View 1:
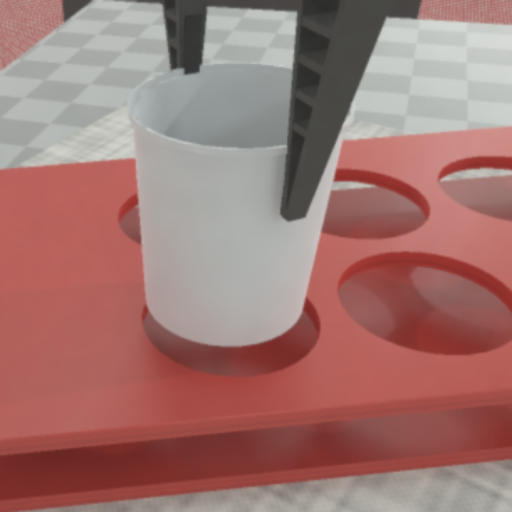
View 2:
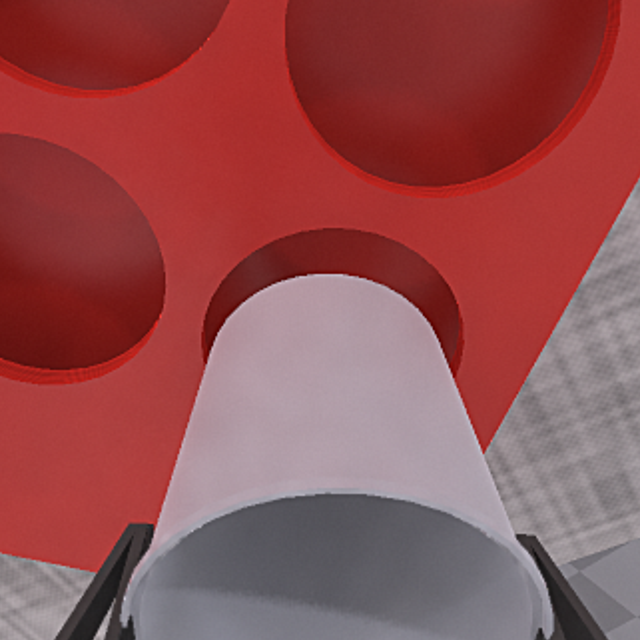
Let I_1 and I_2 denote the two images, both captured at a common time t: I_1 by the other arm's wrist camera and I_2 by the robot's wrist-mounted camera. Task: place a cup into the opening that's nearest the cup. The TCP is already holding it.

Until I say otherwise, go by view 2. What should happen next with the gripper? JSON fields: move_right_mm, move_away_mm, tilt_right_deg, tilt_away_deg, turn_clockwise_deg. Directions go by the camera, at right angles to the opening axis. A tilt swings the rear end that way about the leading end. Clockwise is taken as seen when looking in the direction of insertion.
{"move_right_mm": 1.8, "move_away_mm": -2.1, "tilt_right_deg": 0, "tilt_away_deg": 0, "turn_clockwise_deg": 0}
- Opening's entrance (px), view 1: (229, 317)
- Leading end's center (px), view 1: (223, 296)
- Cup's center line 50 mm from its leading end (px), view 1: (233, 163)
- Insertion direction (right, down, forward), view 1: [0.04, 0.78, 0.63]
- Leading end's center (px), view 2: (325, 379)
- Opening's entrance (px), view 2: (332, 350)
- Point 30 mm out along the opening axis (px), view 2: (336, 429)
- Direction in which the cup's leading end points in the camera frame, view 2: [0.02, -0.54, 0.84]
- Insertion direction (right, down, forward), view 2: [0.02, -0.54, 0.84]
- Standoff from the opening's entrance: 0.0088 m
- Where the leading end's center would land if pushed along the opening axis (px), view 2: (324, 357)
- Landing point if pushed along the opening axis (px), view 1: (221, 316)

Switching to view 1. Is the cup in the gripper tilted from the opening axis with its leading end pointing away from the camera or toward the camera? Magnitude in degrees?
0 degrees

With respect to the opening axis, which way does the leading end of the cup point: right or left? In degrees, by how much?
0 degrees
